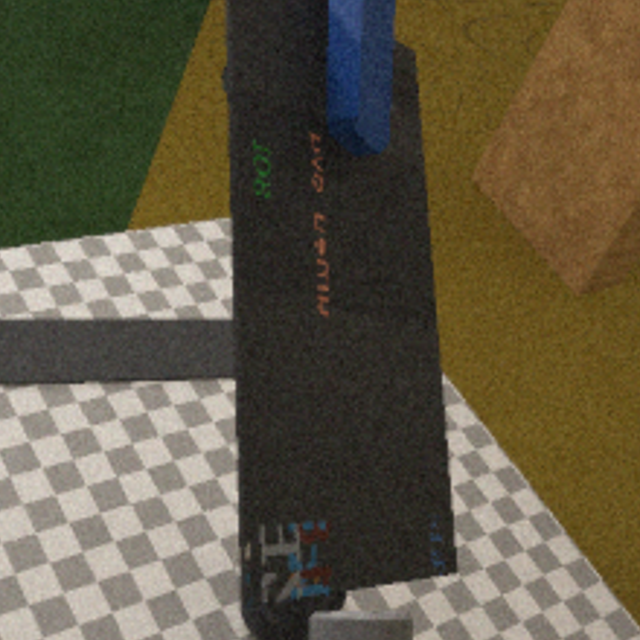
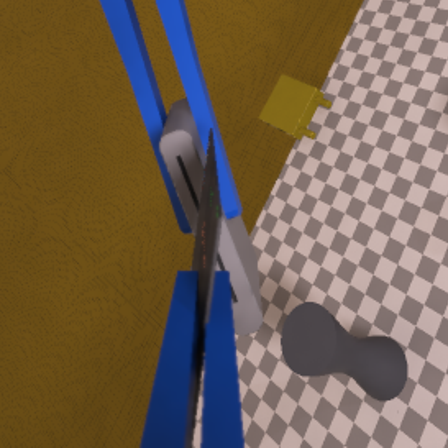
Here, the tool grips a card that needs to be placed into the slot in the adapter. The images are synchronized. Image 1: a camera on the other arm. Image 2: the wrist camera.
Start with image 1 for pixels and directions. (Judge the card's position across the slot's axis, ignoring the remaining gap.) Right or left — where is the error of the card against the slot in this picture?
Left

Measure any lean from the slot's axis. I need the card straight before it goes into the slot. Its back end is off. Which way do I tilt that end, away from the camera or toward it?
Away from the camera.

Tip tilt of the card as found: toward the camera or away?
As found, the tip is tilted 4° away from the camera.

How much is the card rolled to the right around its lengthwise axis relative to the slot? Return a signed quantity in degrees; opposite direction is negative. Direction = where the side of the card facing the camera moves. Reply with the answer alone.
-29

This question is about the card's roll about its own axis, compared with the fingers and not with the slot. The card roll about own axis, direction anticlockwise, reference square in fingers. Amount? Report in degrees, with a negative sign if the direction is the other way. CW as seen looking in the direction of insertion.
-8

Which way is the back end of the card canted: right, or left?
It's canted left.

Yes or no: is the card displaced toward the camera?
Yes

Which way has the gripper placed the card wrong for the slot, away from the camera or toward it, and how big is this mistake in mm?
Toward the camera, 8.8 mm.
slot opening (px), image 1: [374, 611]
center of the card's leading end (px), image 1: [364, 588]
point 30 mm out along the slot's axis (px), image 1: [376, 393]
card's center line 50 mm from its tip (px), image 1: [343, 223]
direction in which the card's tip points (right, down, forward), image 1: [0.07, 0.94, -0.32]
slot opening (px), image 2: [207, 229]
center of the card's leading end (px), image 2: [200, 208]
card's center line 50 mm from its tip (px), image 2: [201, 272]
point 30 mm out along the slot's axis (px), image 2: [204, 275]
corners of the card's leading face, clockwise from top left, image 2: [209, 132], [211, 132], [191, 285], [189, 284]
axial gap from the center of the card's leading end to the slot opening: 2.9 mm
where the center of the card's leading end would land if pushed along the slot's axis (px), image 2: [200, 204]
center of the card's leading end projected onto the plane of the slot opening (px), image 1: [364, 612]
